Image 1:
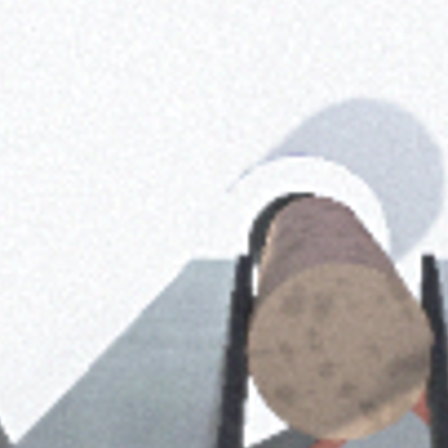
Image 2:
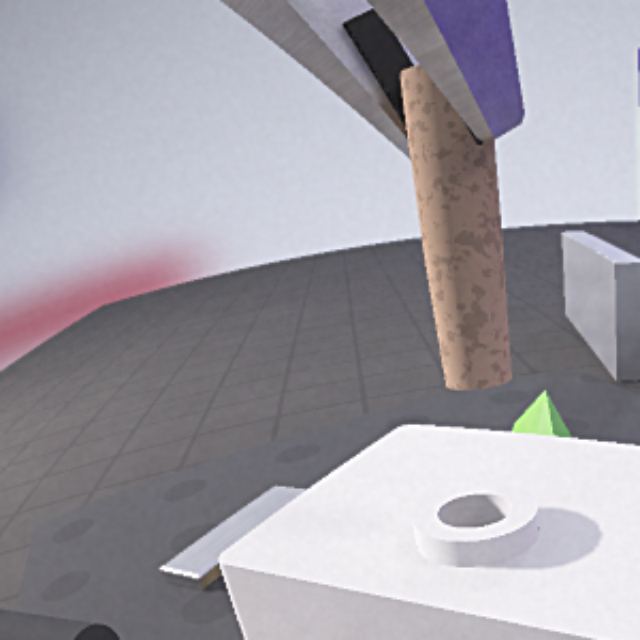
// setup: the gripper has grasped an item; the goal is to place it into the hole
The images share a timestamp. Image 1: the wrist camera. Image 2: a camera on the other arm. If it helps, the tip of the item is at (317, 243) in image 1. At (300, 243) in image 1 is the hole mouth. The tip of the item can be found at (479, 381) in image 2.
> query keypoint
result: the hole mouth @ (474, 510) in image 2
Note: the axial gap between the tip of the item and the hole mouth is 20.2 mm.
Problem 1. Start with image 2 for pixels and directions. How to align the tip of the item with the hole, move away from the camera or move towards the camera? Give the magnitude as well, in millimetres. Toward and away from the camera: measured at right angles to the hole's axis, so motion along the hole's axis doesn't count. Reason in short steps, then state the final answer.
Tip at (479, 381), hole at (474, 510)
Gap along the axis ≈ 20.2 mm
Pushed straight in, it lands at (490, 503)
Its miss has a component of 4.3 px away from the camera
Scale that way ≈ 2.83 px/mm
Offset = 4.3 / 2.83 = 1.5 mm
So: Towards, 1.5 mm

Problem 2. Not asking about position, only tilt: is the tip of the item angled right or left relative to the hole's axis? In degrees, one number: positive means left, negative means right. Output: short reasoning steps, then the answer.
Tip at (479, 381)
30 mm back along its center line: (455, 176)
If it were straight, that would be at (461, 175)
The difference has a component of 6.3 px left
At about 7.53 px/mm, that's 6.3 / 7.53 = 0.8 mm
Its rear end leans asin(0.8 / 30) = 2° that way, so its tip points right
So: -2

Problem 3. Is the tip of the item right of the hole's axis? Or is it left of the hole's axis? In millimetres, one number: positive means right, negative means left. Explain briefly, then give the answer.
Tip at (479, 381), hole at (474, 510)
Gap along the axis ≈ 20.2 mm
Pushed straight in, it lands at (490, 503)
Its miss has a component of 16.9 px right
Scale that way ≈ 6.43 px/mm
Offset = 16.9 / 6.43 = 2.6 mm
So: 2.6
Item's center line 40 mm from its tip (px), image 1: (336, 333)
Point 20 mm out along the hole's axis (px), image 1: (315, 274)
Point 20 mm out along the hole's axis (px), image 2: (461, 386)
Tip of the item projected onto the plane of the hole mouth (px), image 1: (302, 216)
